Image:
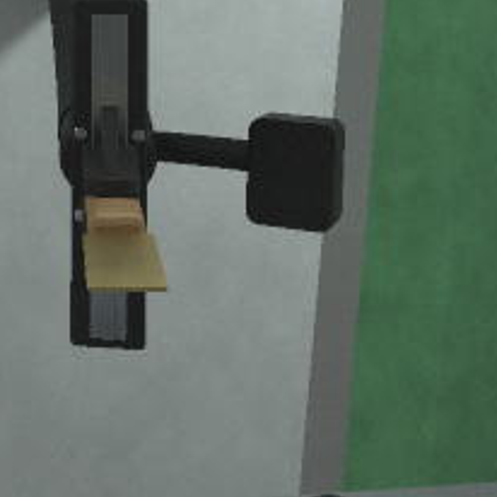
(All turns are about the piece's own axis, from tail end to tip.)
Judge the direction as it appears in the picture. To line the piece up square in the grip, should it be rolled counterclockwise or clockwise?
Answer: clockwise
